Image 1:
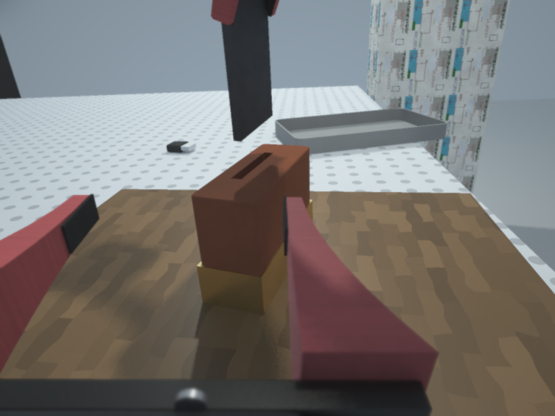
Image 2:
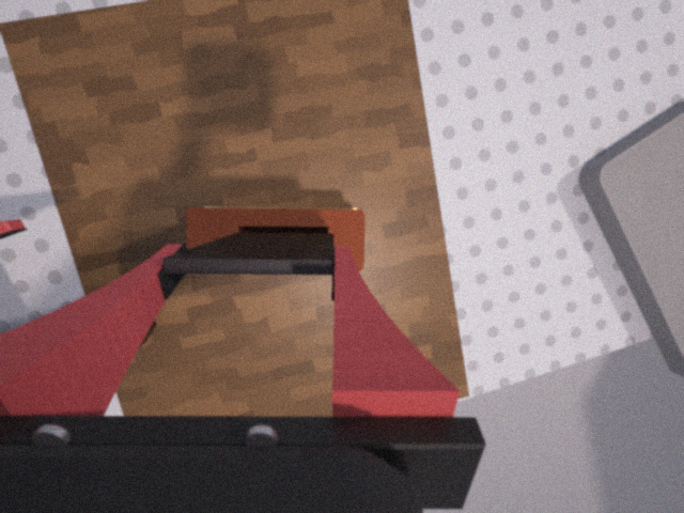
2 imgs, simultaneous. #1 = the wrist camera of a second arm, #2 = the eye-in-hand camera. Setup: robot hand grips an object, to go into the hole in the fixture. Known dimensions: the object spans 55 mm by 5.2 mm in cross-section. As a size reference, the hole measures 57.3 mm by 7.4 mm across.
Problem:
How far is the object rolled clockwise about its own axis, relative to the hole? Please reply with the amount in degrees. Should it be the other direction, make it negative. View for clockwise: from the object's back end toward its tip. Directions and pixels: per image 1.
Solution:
0
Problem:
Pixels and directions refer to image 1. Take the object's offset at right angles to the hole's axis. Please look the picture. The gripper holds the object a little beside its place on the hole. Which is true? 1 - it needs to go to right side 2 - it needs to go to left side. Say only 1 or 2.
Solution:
2
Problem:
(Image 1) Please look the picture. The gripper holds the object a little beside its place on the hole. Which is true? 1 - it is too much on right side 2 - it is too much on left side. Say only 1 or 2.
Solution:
1
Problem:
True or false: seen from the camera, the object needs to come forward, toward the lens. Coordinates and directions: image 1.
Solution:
True
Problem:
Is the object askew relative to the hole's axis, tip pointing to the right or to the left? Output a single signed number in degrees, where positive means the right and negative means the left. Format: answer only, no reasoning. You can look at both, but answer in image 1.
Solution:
0
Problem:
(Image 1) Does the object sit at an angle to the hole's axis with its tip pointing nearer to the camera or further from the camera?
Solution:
further
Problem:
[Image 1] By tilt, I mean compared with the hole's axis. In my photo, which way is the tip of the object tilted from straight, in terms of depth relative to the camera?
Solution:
Away from the camera
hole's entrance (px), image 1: (253, 164)
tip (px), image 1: (254, 127)
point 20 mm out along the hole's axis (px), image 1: (251, 135)
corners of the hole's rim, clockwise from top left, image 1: (230, 178), (264, 152), (273, 152), (241, 179)
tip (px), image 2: (285, 237)
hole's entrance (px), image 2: (284, 231)
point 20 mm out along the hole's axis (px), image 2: (281, 234)
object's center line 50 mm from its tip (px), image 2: (268, 250)
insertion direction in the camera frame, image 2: [-0.10, -0.13, 0.99]
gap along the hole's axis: 25 mm
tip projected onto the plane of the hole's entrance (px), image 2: (287, 234)
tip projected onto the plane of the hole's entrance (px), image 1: (257, 163)
